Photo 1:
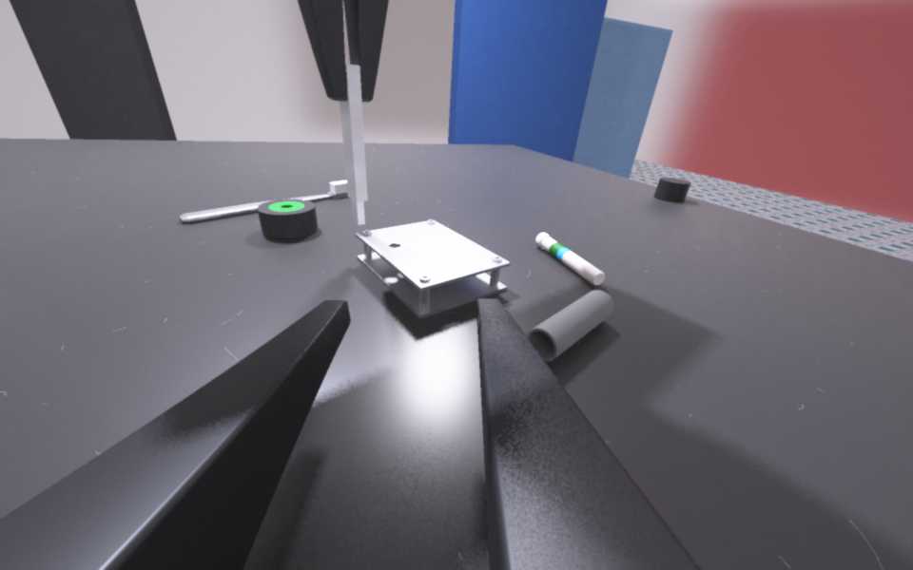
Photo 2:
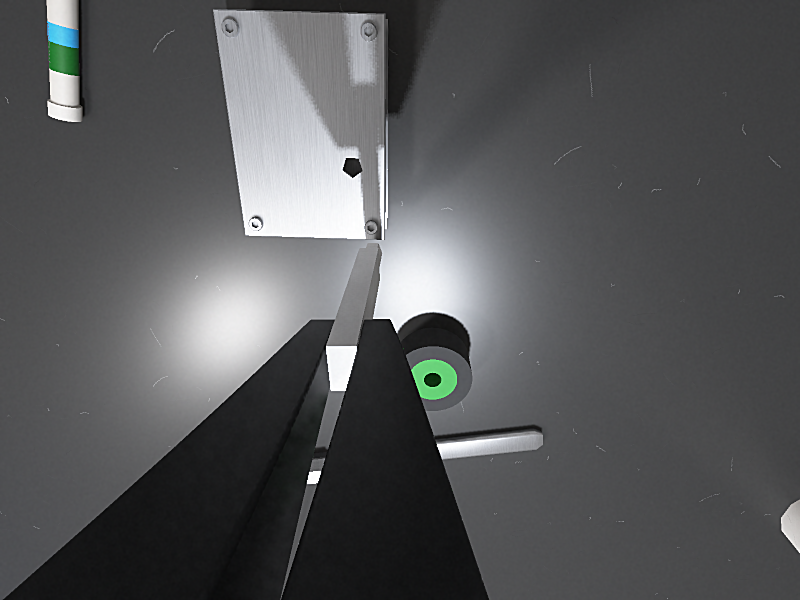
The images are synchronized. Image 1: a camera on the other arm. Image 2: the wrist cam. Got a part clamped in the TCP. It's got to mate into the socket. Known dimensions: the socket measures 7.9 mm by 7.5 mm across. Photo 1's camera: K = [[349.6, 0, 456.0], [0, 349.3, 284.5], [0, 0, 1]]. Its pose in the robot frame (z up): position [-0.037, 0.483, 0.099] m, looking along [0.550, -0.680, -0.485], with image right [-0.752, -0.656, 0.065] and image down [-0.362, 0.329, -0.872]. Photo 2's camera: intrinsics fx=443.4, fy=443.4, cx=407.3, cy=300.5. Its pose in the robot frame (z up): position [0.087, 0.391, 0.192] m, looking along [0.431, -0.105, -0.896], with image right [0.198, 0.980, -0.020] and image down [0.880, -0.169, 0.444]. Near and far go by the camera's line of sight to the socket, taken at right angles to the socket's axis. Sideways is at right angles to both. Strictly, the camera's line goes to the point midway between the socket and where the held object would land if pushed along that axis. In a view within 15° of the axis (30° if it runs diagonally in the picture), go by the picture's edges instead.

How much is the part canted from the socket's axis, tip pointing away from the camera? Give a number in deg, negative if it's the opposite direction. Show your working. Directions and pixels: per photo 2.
If it were straight, the part would be seen about 21° from end-on
It's seen about 20° from end-on
Its rear end leans 21 - 20 = 1° toward the camera, so its tip points away from the camera
Final answer: 1
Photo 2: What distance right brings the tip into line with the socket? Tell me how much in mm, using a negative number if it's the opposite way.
-20.0
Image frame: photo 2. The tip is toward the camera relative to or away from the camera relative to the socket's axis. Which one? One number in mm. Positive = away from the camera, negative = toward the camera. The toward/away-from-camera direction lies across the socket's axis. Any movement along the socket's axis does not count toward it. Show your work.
Photo 2: tip at (373, 250), socket at (352, 167)
Photo 1: tip at (359, 223), socket at (395, 245)
Let g be the gap along the axis, d the offset away from photo 2's camera, and s the offset to the right in photo 2
s ≈ 20.0 mm
In photo 2 it looks 20.1 mm out along the axis: 0.22 g + 0.94 d - 0.25 s = 20.1
In photo 1 it looks 14.0 mm out along the axis: 0.92 g + 0.39 d - 0.02 s = 14.0
Solving: g = 4.8 mm, d = 25.6 mm
Final answer: 25.6
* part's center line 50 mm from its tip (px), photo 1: (353, 137)
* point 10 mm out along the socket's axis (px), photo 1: (394, 229)
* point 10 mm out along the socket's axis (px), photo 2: (348, 172)
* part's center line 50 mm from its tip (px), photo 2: (359, 304)
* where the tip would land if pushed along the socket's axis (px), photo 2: (374, 246)
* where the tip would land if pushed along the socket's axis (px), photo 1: (360, 230)
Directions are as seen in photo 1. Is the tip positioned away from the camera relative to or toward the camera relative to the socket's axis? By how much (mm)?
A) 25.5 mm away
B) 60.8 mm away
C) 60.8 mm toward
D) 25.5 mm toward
A
